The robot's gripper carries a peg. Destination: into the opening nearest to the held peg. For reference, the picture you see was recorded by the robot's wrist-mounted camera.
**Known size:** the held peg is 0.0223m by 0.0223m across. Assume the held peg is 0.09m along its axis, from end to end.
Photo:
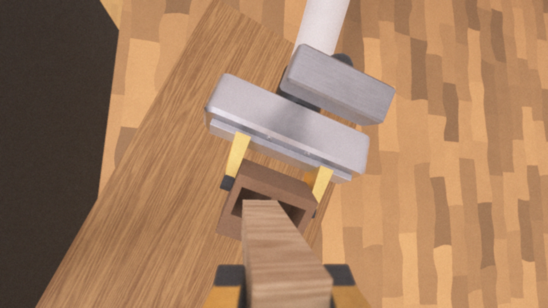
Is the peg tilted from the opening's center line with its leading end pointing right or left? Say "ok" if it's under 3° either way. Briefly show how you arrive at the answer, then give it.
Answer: Leading end at [258, 216]
50 mm back along its center line: [270, 252]
If it were straight, that would be at [260, 273]
The difference has a component of 9.6 px right
At about 2.24 px/mm, that's 9.6 / 2.24 = 4.3 mm
Its rear end leans asin(4.3 / 50) = 5° that way, so its leading end points left
=> left
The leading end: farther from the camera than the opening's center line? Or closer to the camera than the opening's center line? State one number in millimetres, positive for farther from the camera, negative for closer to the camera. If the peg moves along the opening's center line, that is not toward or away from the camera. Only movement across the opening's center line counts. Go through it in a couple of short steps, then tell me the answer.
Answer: Leading end at [258, 216], opening at [250, 205]
Gap along the axis ≈ 11.6 mm
Pushed straight in, it lands at [258, 207]
Its miss has a component of 2.0 px farther from the camera
Scale that way ≈ 1.28 px/mm
Offset = 2.0 / 1.28 = 1.6 mm
=> 1.6
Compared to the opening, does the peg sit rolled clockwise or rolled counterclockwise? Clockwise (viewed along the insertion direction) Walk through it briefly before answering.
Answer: Across its leading end, its midline runs from [243, 216] to [274, 216]
Matched to the opening, that would run from [244, 211] to [273, 221]
So it's rolled about 19° counterclockwise
=> counterclockwise
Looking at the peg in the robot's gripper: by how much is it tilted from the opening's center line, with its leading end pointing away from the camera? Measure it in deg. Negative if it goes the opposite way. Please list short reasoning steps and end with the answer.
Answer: Leading end at [258, 216]
50 mm back along its center line: [270, 252]
If it were straight, that would be at [260, 273]
The difference has a component of 19.2 px closer to the camera
At about 1.91 px/mm, that's 19.2 / 1.91 = 10.1 mm
Its rear end leans asin(10.1 / 50) = 12° that way, so its leading end points farther from the camera
=> 12
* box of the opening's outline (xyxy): [230, 186, 271, 224]
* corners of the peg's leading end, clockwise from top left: [244, 200], [275, 201], [273, 231], [242, 231]
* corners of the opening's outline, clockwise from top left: [241, 186], [271, 197], [259, 224], [230, 214]
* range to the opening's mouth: 16.4 cm
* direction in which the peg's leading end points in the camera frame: [-0.15, -0.04, 0.99]
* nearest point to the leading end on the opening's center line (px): [250, 214]
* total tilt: 13°
